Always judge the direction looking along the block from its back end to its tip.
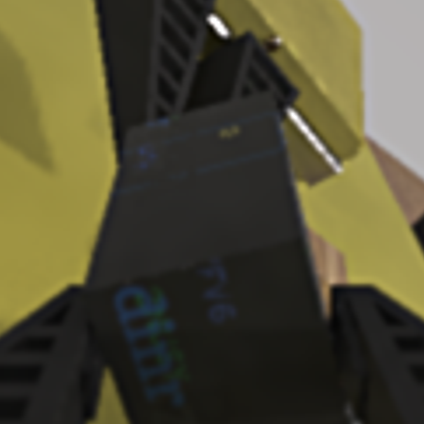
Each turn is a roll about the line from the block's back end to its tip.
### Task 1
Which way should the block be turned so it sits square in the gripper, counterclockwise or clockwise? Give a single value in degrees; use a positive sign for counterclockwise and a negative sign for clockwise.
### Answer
-16
